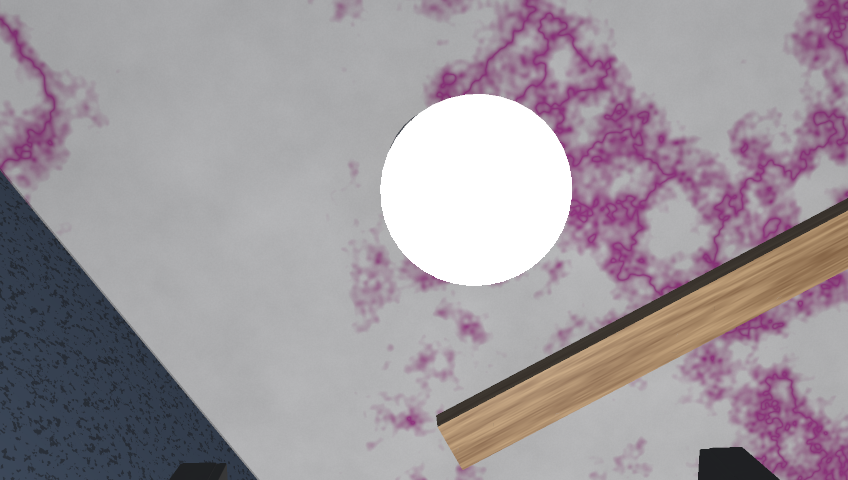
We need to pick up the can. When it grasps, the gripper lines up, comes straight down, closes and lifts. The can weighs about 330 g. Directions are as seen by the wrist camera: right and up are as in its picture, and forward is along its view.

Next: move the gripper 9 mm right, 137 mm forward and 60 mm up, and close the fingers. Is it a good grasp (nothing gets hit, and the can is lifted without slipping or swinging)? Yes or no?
Yes
